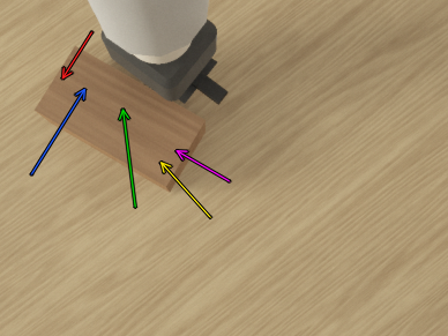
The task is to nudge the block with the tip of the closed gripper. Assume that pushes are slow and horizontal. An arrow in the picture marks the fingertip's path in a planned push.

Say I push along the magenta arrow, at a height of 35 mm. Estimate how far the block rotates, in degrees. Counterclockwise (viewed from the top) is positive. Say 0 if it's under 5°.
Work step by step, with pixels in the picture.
The push goes from (229, 181) to (177, 150).
In the picture, it goes mostly left.
The center of mass is at (124, 121).
The push's line passes through the center of mass.
Pushing left, through the center of mass, slides it with almost no turn.
Answer: 0
